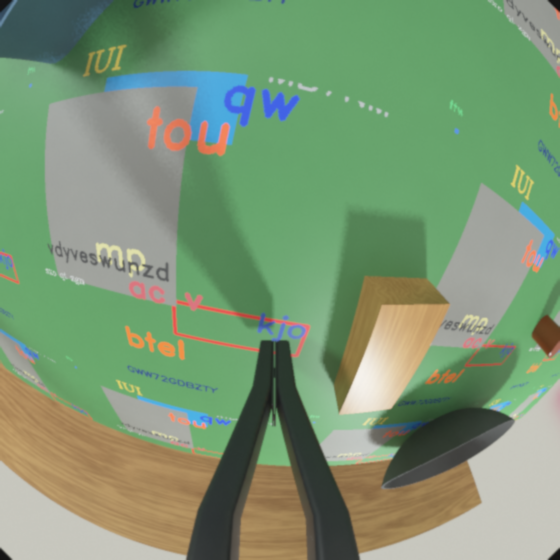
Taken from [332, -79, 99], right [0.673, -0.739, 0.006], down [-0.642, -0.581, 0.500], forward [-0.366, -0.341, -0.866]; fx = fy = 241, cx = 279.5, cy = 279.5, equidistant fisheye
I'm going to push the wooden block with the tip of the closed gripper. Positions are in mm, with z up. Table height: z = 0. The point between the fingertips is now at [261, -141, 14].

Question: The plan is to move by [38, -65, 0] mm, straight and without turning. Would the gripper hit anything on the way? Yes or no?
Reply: Yes
